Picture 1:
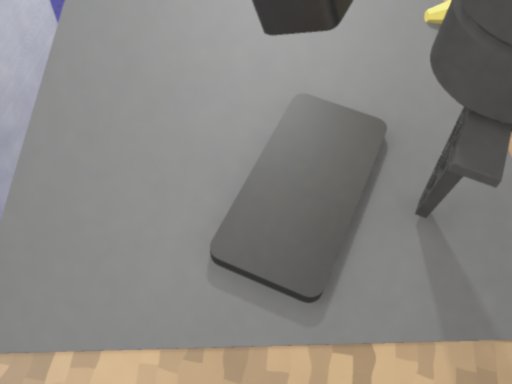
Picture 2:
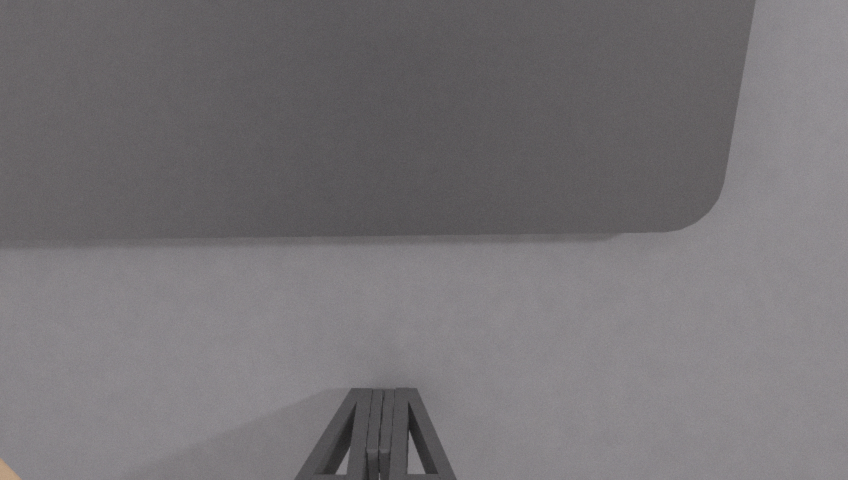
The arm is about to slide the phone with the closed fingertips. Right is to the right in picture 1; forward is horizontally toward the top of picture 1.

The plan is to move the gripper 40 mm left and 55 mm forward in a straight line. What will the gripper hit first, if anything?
The phone
